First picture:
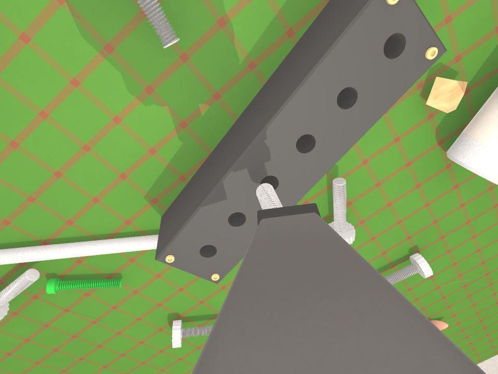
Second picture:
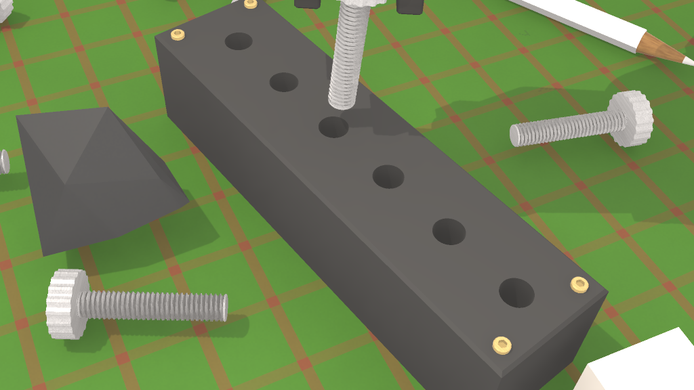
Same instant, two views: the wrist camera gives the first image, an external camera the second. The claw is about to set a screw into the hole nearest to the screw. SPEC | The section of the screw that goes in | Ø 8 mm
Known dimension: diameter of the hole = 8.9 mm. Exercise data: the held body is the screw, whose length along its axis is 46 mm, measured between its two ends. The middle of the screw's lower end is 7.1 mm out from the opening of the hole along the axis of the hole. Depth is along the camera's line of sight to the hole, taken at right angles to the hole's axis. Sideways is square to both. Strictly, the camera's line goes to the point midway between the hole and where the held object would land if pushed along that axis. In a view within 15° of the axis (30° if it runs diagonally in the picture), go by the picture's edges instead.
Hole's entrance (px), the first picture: (269, 184)
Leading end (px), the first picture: (264, 190)
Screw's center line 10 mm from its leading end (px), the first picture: (269, 202)
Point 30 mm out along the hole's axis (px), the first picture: (288, 225)
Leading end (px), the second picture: (341, 101)
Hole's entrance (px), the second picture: (333, 127)
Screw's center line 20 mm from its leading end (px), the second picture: (349, 46)
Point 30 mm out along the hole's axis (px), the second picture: (337, 45)
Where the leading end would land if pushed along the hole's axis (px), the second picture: (340, 118)
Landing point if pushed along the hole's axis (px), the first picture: (261, 182)
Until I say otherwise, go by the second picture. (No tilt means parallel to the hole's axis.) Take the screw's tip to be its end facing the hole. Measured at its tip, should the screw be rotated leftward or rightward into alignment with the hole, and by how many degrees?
Rightward, 4°
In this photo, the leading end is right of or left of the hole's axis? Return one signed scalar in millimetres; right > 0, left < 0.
+2
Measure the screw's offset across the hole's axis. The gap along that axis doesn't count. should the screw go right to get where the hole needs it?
no
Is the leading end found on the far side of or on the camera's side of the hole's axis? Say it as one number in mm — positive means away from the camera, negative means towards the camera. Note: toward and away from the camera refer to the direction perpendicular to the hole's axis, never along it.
+4
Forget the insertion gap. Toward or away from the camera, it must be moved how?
Toward the camera
